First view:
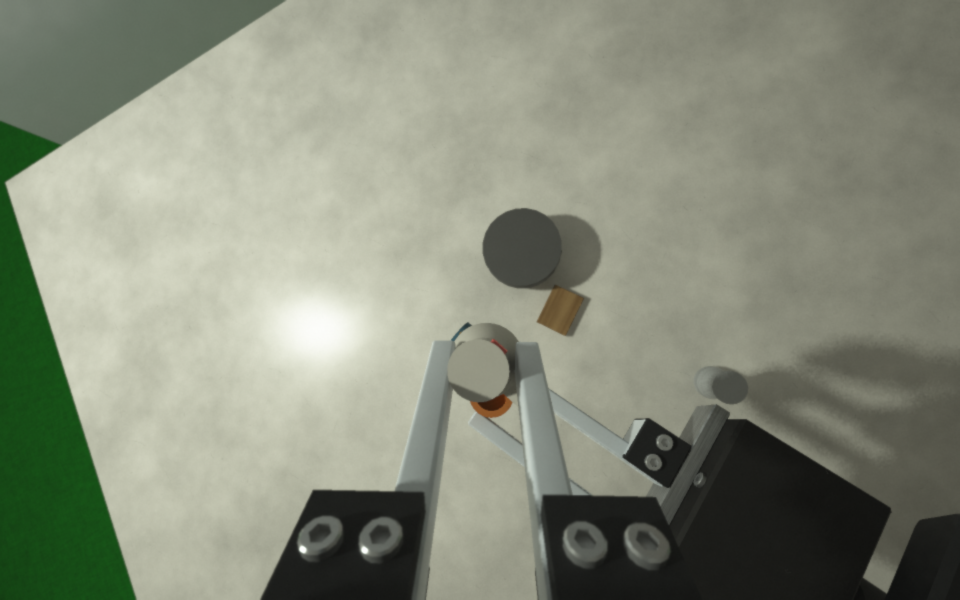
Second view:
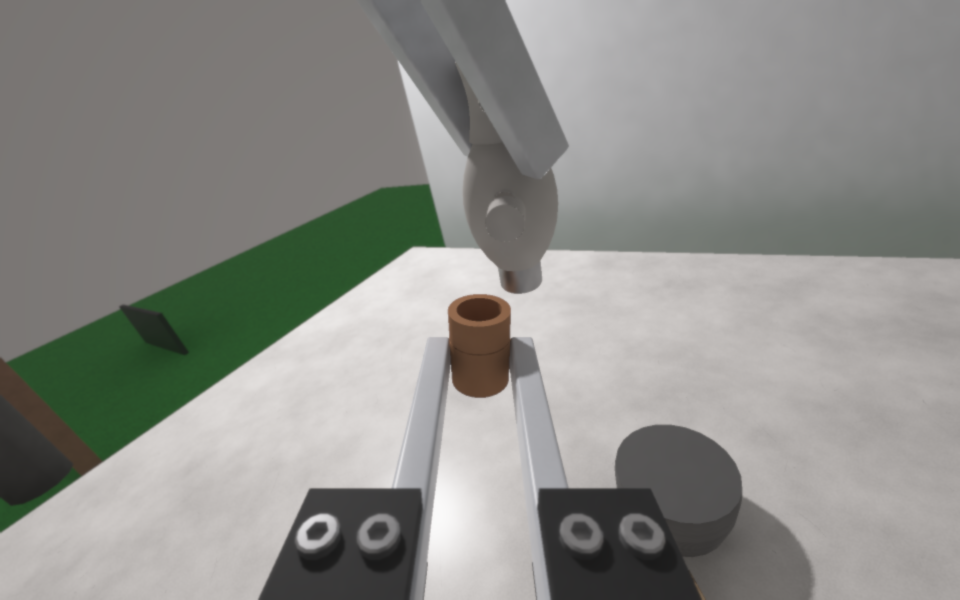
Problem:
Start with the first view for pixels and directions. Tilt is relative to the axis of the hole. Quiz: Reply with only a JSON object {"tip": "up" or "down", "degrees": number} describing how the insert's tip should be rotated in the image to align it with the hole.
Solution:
{"tip": "down", "degrees": 10}
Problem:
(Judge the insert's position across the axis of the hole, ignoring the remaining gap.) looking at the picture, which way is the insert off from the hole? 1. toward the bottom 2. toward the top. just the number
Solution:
2
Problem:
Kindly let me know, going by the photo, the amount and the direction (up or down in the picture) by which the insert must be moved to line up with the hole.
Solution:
Down, 14 mm
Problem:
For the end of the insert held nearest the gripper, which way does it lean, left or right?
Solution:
left
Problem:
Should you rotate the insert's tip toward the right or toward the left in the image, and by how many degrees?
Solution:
Toward the left, 2°
